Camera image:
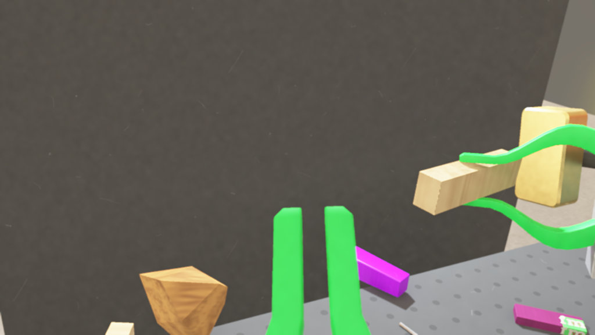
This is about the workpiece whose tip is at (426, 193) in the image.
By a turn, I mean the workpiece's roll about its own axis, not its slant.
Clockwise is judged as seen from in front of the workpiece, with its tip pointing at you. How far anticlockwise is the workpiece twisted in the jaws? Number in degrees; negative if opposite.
-10

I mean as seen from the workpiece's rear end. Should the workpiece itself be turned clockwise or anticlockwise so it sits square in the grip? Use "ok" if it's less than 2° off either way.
Clockwise

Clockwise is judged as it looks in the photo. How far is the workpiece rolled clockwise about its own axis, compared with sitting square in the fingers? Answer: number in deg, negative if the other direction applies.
10
